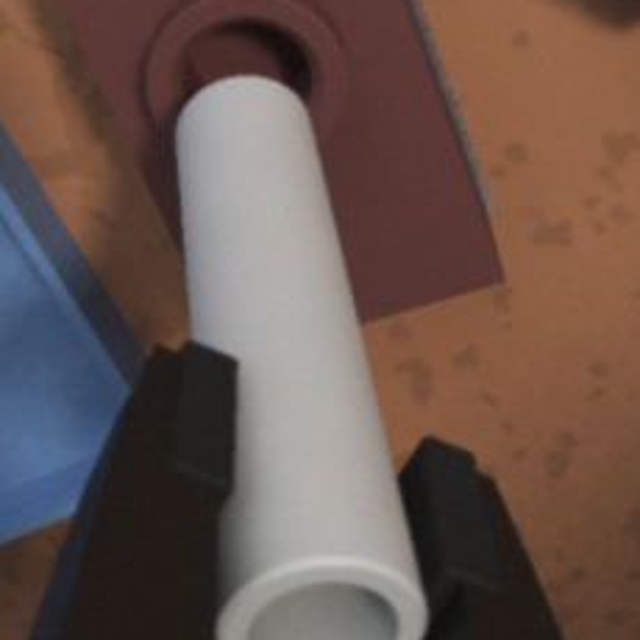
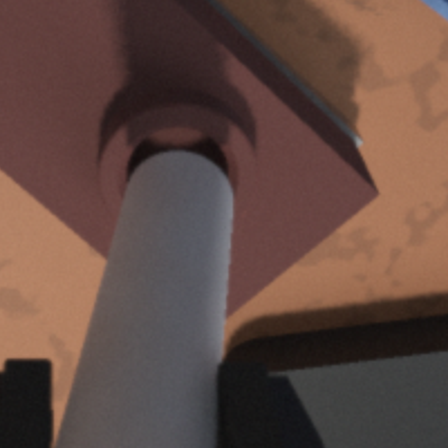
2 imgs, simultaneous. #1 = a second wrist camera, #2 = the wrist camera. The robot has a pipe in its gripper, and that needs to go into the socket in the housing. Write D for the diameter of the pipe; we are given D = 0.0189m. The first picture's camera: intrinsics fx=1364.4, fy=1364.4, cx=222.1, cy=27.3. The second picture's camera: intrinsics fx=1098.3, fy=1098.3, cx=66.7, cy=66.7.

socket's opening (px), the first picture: [247, 87]
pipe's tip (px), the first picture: [243, 134]
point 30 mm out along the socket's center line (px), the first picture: [242, 193]
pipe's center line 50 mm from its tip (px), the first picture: [284, 391]
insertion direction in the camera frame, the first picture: [0.03, -0.41, 0.91]
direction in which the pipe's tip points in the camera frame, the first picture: [-0.08, -0.49, 0.87]
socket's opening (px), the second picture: [177, 178]
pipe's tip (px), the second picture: [179, 200]
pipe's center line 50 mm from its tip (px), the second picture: [149, 367]
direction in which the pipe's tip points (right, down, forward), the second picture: [0.17, -0.34, 0.93]
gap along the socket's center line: 11.3 mm
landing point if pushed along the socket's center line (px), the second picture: [175, 170]
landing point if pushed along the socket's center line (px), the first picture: [244, 97]

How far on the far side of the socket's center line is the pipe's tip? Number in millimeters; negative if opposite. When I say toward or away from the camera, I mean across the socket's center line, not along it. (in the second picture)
-1.6

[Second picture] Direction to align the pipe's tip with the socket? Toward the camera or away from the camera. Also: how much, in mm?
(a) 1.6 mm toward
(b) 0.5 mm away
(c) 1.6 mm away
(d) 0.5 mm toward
c

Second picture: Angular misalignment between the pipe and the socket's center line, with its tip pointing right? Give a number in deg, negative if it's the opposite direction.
7

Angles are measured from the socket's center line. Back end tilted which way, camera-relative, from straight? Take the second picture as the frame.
Toward the camera.

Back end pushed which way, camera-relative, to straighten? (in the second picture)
Away from the camera.

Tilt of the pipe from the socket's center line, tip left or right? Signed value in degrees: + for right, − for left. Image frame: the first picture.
-6

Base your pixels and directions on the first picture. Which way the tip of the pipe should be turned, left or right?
It should be turned to the right.

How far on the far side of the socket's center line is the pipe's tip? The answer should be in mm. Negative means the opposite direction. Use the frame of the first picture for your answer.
1.6
